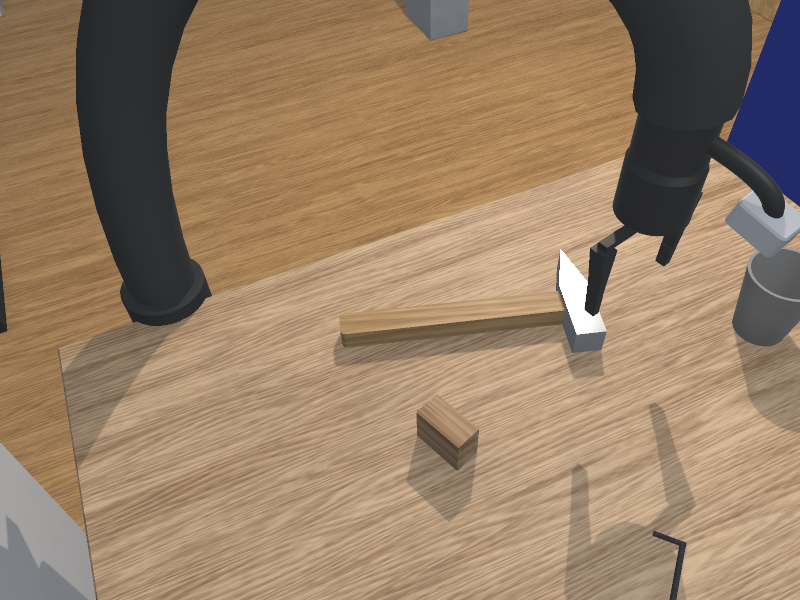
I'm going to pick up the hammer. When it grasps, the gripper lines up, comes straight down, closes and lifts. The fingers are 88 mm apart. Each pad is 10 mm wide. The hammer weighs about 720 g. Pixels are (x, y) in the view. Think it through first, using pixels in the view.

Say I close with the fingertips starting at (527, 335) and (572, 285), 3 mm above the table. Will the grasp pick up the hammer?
Way in: a finger hits the hammer at (573, 265).
Answer: No.
